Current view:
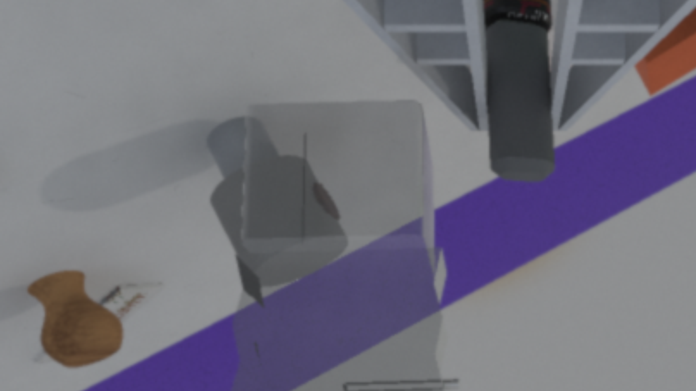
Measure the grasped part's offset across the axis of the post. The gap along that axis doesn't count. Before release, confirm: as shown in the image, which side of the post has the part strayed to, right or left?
Left
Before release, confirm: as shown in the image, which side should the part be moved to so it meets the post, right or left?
Right
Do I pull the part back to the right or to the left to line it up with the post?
right
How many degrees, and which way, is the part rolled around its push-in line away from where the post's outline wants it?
12° counterclockwise.
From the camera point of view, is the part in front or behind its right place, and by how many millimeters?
In front, 16.9 mm
